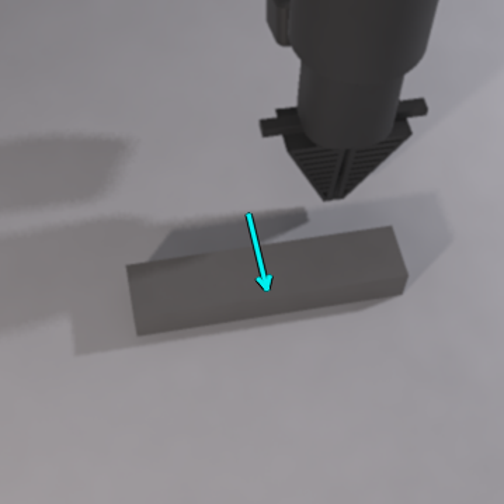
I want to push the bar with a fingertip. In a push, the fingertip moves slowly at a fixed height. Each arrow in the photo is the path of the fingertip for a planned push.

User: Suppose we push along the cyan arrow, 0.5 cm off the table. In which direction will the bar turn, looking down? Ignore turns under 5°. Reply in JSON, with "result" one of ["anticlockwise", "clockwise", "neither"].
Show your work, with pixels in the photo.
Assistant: The push goes from (248, 215) to (266, 288).
In the photo, it goes mostly down.
The center of mass is at (266, 280). Projected to the push's height, it's at (265, 285).
The push's line passes through the center of mass.
Pushing down, through the center of mass, slides it with almost no turn.
Answer: {"result": "neither"}
